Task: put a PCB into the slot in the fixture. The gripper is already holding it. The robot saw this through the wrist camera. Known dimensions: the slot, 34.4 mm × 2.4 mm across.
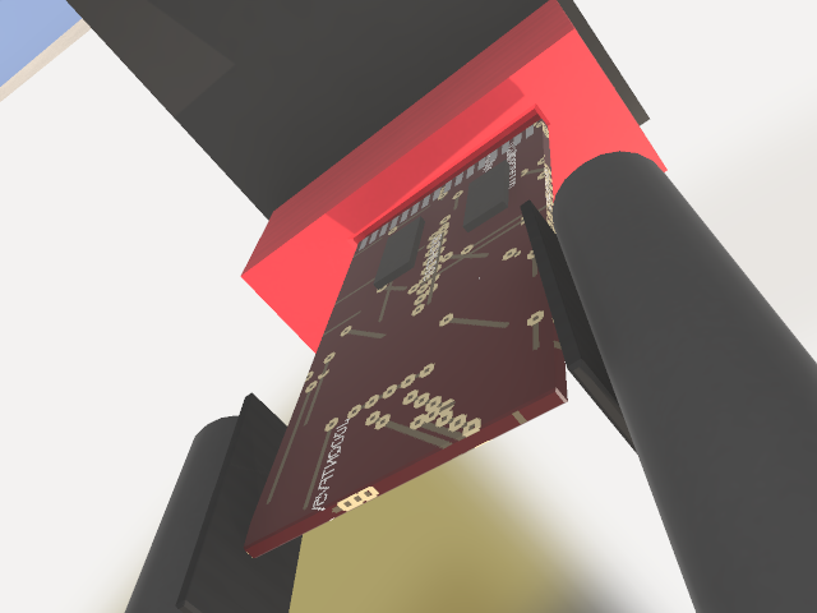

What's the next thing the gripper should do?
Tilt the PCB's tail end 3.9 deg right, pivoting on its leading end. Shift the PCB 0.7 mm left and 0.8 mm to the far side. Then guide it straight in.
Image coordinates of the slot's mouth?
[443, 184]
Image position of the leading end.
[448, 187]
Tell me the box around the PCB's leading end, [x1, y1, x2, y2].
[358, 117, 548, 249]
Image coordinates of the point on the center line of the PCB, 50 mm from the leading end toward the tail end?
[405, 398]
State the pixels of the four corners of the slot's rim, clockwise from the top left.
[351, 240], [534, 109], [544, 123], [361, 251]
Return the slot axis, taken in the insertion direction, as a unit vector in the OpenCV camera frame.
[0.06, -0.50, 0.87]
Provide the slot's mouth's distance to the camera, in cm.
12.3 cm
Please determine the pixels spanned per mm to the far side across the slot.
6.3
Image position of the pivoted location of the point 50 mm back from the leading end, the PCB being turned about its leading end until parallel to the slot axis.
[441, 385]
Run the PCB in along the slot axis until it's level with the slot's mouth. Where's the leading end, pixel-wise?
[448, 179]
